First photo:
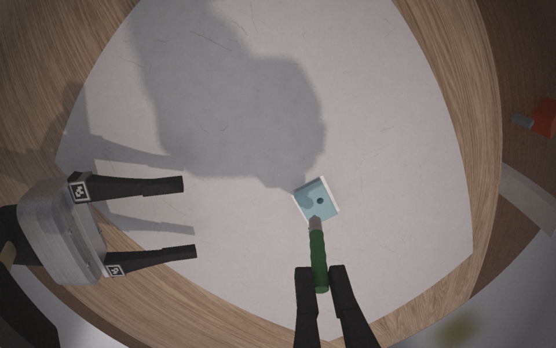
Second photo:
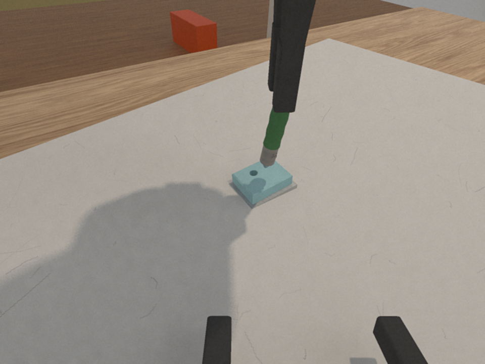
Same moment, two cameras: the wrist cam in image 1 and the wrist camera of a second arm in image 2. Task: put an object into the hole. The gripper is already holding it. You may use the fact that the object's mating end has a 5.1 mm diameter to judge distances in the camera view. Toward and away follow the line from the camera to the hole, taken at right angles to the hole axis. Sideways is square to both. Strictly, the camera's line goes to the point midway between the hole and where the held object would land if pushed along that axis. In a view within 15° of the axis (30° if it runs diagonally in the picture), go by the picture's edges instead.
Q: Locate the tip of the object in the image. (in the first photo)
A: (314, 215)
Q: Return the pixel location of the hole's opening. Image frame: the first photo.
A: (320, 200)
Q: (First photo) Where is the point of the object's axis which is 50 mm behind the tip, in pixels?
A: (319, 267)
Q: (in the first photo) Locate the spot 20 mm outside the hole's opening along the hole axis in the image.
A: (325, 213)
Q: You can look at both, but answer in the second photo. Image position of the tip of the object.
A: (265, 166)
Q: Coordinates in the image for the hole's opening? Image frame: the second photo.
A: (253, 172)
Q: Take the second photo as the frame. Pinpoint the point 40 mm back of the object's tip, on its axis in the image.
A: (278, 118)
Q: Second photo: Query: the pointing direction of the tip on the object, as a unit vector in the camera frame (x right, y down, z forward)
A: [-0.13, 0.64, 0.76]
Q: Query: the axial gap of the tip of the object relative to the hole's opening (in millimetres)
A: 11 mm
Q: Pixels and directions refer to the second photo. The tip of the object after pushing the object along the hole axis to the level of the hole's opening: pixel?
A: (265, 178)
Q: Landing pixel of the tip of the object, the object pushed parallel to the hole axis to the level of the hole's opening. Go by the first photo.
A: (312, 209)
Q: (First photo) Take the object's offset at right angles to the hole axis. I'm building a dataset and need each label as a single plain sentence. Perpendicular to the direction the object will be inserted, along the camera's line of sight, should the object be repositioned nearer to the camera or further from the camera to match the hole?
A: It should be repositioned nearer to the camera.
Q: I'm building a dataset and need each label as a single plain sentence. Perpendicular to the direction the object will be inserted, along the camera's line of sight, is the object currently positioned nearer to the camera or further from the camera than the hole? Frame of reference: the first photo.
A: It is positioned further from the camera.
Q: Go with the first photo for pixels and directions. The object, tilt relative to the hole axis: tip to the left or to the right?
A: right
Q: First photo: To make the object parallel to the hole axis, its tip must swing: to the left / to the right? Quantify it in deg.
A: left, 7°
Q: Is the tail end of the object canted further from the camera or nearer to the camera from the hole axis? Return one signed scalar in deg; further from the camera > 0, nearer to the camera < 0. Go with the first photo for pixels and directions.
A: 7
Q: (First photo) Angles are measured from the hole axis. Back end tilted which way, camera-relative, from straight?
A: Away from the camera.
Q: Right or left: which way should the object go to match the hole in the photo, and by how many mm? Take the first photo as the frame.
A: Right, 8 mm
